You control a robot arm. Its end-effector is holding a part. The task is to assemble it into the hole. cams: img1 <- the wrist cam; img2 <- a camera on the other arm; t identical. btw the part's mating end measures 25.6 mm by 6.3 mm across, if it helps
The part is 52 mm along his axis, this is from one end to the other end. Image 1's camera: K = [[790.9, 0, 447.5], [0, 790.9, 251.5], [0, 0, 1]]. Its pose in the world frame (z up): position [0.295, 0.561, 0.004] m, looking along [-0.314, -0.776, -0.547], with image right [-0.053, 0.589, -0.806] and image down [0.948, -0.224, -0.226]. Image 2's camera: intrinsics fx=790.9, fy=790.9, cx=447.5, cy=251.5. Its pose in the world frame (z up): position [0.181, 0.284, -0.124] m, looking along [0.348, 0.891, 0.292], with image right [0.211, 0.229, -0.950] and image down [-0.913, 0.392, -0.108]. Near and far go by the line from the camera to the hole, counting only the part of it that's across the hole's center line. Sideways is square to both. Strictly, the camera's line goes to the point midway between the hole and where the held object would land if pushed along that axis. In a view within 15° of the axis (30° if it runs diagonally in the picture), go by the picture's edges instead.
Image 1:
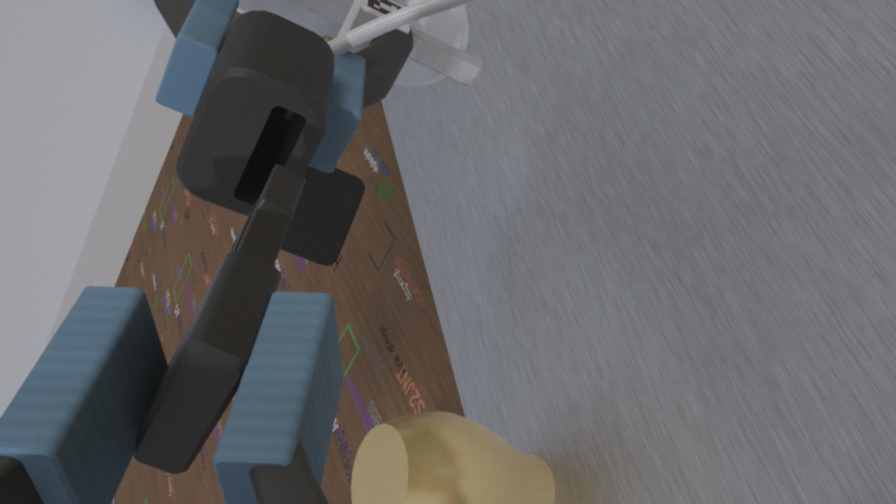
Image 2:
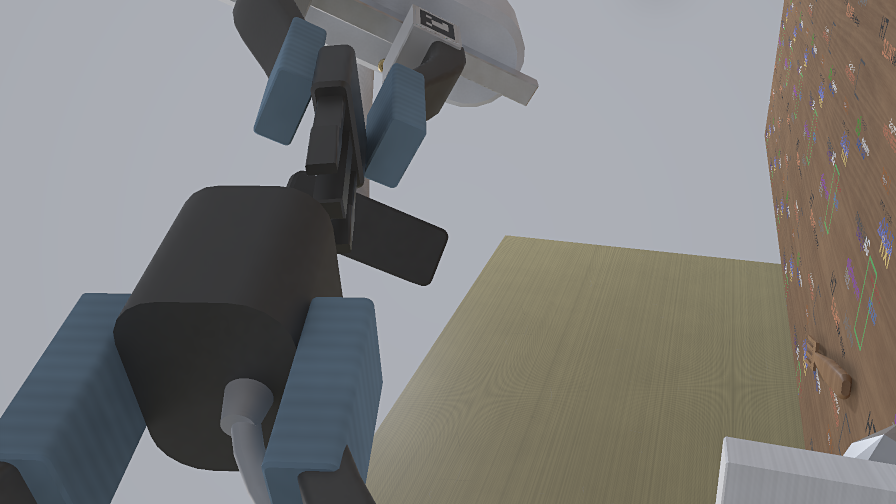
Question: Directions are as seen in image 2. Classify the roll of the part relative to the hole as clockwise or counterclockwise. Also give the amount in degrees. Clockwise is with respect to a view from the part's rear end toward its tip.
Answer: Clockwise, 1.7 degrees

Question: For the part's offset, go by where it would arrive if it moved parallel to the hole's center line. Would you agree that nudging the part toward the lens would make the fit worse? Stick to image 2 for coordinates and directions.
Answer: No

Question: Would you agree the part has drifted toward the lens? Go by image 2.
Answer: No

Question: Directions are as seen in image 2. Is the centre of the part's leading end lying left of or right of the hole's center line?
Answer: Right

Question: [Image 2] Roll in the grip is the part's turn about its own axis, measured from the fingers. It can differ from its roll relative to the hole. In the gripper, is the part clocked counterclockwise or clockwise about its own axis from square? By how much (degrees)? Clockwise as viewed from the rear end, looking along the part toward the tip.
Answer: Clockwise, 30.8 degrees

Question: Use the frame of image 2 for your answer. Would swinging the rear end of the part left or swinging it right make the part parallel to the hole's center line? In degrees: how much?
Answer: Right, 5.8 degrees

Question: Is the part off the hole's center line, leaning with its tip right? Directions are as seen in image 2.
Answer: Yes
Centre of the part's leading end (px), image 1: (267, 213)
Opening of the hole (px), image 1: (268, 159)
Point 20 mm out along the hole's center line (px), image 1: (256, 212)
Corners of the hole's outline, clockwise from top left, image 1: (274, 103), (308, 118), (263, 209), (231, 197)
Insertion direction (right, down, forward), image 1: [-0.05, -0.63, 0.77]
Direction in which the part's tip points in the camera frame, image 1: [0.05, -0.60, 0.79]
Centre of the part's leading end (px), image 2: (329, 210)
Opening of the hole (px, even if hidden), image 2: (293, 267)
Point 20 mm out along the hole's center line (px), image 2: (315, 205)
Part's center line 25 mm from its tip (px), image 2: (337, 149)
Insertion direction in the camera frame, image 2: [-0.06, 0.60, -0.80]
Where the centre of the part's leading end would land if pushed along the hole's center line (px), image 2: (304, 286)
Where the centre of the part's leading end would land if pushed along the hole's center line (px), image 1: (282, 146)
